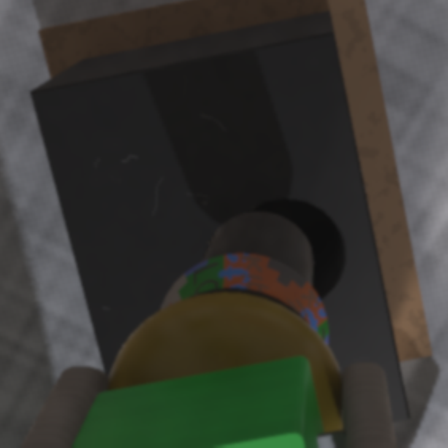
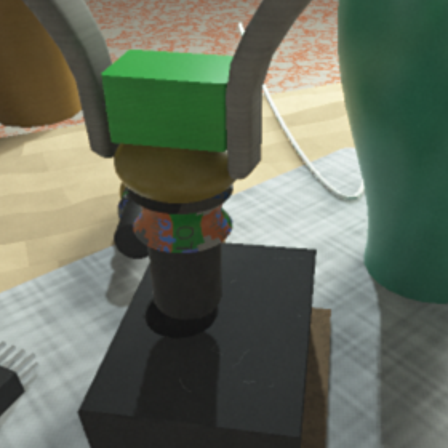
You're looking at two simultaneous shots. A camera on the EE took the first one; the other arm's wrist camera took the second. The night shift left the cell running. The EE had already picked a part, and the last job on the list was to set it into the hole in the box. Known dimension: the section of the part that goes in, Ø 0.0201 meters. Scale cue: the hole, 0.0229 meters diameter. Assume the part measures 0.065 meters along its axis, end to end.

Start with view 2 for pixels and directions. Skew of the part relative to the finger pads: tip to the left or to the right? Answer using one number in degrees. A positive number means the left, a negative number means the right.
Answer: 2
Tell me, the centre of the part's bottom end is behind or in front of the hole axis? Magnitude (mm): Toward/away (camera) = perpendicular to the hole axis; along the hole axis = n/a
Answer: 5 mm in front
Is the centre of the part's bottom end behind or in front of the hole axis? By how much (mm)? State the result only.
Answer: 5 mm in front
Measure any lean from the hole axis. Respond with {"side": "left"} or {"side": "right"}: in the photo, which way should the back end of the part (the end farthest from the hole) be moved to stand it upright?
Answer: {"side": "left"}
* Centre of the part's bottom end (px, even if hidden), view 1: [259, 260]
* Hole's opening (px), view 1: [286, 254]
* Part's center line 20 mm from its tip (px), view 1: [247, 315]
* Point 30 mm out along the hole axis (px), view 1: [280, 332]
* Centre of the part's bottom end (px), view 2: [187, 298]
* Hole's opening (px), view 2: [180, 311]
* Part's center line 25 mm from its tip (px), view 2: [183, 226]
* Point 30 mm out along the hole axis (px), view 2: [171, 231]
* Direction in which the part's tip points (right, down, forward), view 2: [-0.01, 0.75, 0.66]
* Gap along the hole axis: 9 mm
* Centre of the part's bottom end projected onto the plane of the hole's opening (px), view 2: [190, 321]
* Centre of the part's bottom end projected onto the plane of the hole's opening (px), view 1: [262, 240]
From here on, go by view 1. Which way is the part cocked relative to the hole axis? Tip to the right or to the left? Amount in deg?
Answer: 2° right
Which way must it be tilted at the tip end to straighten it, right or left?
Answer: left
